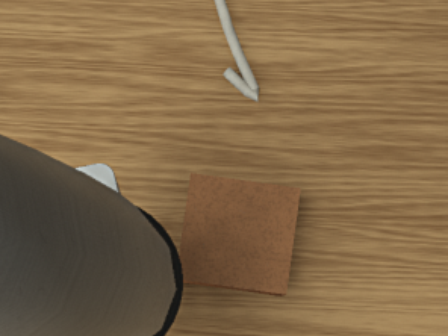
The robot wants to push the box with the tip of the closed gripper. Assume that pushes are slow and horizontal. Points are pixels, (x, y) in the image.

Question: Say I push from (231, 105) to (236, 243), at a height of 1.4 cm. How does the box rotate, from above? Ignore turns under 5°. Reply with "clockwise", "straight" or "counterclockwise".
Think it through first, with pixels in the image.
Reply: In the image, it goes mostly down.
The center of mass is at (236, 235).
The push's line passes through the center of mass.
Pushing down, through the center of mass, slides it with almost no turn.
Answer: straight
